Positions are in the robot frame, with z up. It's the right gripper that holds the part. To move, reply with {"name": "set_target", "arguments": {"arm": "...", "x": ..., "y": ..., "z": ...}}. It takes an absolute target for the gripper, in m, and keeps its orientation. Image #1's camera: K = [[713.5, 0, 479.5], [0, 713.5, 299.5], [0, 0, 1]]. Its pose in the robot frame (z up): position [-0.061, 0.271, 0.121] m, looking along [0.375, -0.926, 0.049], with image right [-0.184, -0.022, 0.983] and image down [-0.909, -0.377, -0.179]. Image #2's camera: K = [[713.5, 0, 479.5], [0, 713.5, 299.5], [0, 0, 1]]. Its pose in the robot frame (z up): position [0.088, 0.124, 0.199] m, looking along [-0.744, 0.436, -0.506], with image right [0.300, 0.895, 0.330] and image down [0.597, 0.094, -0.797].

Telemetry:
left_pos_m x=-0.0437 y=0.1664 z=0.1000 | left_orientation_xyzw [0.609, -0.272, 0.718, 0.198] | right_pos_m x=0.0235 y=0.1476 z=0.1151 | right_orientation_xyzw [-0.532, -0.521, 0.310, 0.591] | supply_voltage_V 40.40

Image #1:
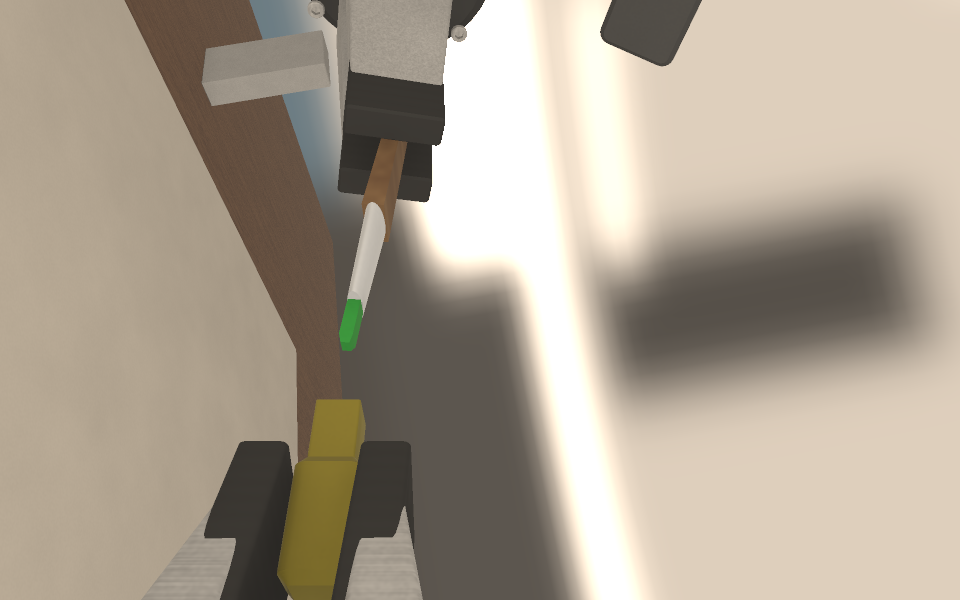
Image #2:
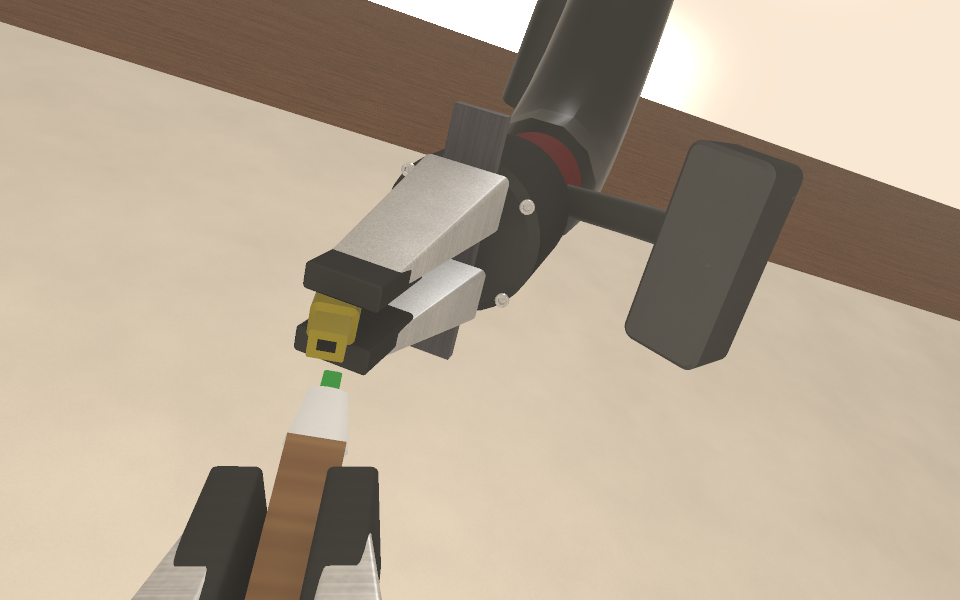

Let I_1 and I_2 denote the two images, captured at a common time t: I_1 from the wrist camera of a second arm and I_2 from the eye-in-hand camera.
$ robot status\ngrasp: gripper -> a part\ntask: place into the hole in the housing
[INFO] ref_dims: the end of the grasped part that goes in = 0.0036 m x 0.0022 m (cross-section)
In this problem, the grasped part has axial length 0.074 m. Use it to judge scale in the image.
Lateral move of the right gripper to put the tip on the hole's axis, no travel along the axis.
{"name": "set_target", "arguments": {"arm": "right", "x": 0.0226, "y": 0.1449, "z": 0.1150}}

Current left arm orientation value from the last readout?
[0.609, -0.272, 0.718, 0.198]
